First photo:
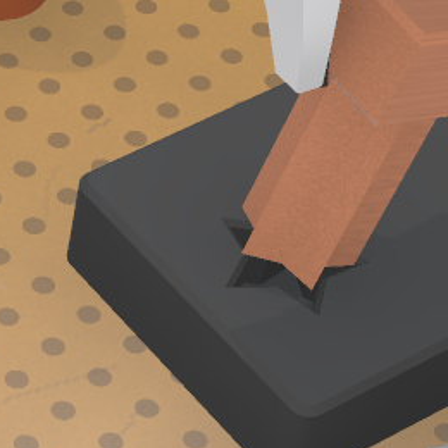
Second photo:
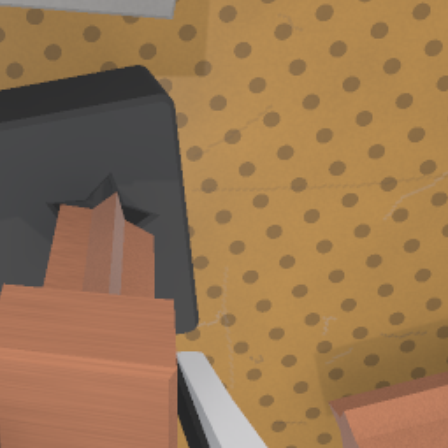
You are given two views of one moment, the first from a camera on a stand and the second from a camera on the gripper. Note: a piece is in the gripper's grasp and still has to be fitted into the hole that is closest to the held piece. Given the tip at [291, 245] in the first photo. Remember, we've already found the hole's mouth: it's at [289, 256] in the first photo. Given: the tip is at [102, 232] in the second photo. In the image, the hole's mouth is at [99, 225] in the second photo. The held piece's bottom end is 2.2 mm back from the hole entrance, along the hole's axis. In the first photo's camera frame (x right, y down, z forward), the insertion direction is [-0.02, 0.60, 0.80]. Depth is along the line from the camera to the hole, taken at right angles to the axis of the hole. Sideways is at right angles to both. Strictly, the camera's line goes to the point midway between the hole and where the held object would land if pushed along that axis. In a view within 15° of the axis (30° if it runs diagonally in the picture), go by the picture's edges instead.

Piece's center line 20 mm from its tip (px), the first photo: [352, 132]
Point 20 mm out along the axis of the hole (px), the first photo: [316, 153]
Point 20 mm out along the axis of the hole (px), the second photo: [126, 295]
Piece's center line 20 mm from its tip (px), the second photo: [94, 304]
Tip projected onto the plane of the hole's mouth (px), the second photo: [99, 225]
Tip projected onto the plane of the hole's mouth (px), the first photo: [288, 256]
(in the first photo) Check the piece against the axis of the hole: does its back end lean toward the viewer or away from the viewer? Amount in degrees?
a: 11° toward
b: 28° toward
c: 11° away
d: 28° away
c
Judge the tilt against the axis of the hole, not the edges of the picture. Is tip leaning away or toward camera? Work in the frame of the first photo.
toward
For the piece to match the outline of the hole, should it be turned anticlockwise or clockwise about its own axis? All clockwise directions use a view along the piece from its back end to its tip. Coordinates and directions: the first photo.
Anticlockwise
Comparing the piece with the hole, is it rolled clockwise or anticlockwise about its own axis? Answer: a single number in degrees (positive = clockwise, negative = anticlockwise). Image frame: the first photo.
6
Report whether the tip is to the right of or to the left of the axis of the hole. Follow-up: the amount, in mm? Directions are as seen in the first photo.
0 mm
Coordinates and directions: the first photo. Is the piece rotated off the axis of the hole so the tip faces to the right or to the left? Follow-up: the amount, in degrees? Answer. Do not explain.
11° left
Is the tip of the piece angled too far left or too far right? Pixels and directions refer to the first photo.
Too far left
